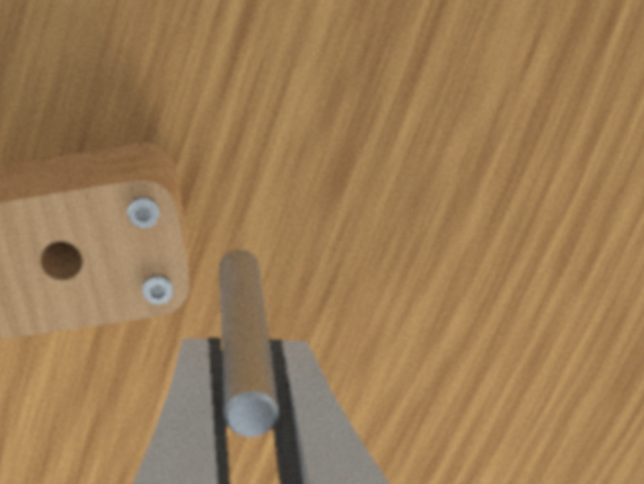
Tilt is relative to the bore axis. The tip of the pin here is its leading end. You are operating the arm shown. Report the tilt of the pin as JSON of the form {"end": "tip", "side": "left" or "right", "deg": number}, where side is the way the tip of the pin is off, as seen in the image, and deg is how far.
{"end": "tip", "side": "right", "deg": 2}
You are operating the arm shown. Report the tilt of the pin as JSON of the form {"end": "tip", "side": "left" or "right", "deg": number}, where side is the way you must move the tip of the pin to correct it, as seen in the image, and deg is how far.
{"end": "tip", "side": "left", "deg": 2}
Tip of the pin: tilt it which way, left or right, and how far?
2° to the left
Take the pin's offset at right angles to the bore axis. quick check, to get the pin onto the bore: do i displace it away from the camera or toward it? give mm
away from the camera, 3.7 mm
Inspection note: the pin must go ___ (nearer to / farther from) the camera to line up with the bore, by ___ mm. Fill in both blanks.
Farther from, 3.7 mm
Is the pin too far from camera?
No
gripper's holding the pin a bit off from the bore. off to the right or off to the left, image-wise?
to the right
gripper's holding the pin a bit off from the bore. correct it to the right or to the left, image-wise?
to the left
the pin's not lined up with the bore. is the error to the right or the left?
to the right
